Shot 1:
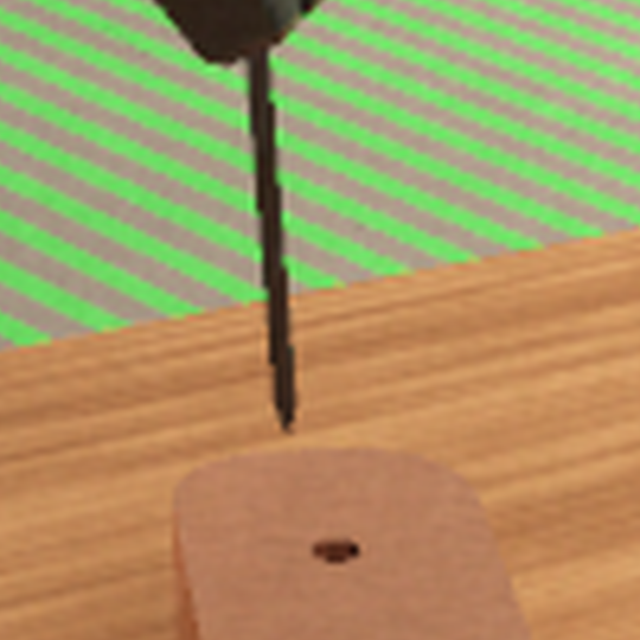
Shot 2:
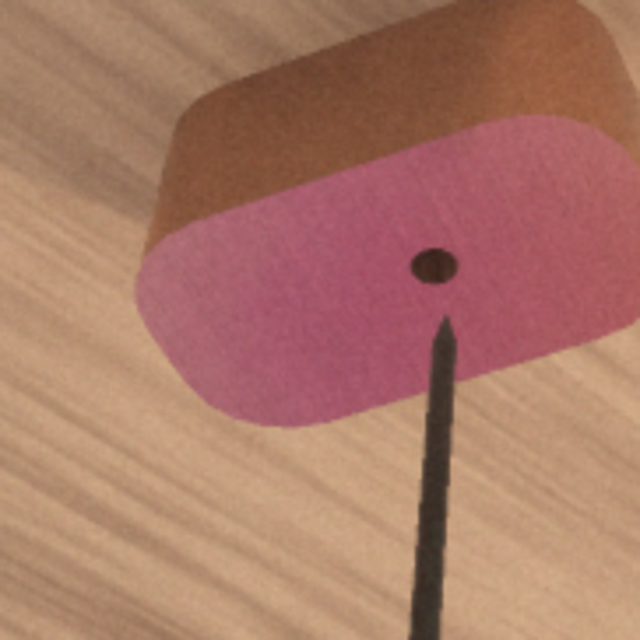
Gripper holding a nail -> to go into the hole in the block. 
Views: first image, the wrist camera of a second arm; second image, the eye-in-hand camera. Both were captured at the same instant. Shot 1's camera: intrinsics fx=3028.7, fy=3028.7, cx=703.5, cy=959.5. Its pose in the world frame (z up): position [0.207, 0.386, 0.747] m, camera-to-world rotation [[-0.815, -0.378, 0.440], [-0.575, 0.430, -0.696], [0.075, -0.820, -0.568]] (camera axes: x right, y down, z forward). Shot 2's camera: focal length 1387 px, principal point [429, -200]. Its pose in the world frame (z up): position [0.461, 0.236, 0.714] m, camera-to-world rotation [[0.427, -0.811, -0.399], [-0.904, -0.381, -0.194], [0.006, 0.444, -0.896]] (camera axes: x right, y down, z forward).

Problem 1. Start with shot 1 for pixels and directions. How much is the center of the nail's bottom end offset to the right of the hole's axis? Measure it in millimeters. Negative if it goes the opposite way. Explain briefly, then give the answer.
Tip at [288, 436], hole at [335, 550]
Gap along the axis ≈ 10.5 mm
Pushed straight in, it lands at [288, 539]
Its miss has a component of 46.9 px left
Scale that way ≈ 10.82 px/mm
Offset = 46.9 / 10.82 = 4.3 mm
=> -4.3
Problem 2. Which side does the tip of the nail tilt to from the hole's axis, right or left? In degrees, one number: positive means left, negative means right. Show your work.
Tip at [288, 436]
30 mm back along its center line: [262, 121]
If it were straight, that would be at [286, 115]
The difference has a component of 24.2 px left
At about 11.81 px/mm, that's 24.2 / 11.81 = 2.0 mm
Its rear end leans asin(2.0 / 30) = 4° that way, so its tip points right
=> -4
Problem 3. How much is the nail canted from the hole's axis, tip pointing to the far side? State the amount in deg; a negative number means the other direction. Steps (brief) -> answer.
If it were straight, the nail would be seen about 65° from end-on
It's seen about 62° from end-on
Its rear end leans 65 - 62 = 3° to the near side, so its tip points to the far side
=> +3
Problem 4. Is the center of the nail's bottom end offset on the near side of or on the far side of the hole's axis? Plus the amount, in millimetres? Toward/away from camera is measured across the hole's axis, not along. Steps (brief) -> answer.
Shot 1: tip at [288, 436], hole at [335, 550]
Shot 2: tip at [446, 315], hole at [434, 266]
Let g be the gap along the axis, d the offset away from shot 1's camera, and s the offset to the right in shot 1
s ≈ -4.3 mm
In shot 1 it looks 10.3 mm out along the axis: 0.89 g + 0.46 d = 10.3
In shot 2 it looks 1.0 mm across the axis (right is positive): 0.96 d + 0.26 s = 1.0
Solving: g = 10.4 mm, d = 2.2 mm
=> 2.2 mm to the far side
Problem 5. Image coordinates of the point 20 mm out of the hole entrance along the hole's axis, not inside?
[336, 349]
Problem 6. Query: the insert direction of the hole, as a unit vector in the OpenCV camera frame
[-0.07, 0.82, 0.57]
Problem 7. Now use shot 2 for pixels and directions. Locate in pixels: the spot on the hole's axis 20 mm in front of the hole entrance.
[436, 449]
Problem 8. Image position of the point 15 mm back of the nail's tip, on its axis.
[436, 460]
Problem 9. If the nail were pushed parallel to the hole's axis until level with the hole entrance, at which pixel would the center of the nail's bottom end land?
[444, 228]
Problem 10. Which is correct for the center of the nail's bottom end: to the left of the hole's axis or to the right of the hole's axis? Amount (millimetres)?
1.0 mm right
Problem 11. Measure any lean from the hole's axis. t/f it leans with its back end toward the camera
true
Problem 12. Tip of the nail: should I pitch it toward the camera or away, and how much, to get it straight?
Toward, 3°
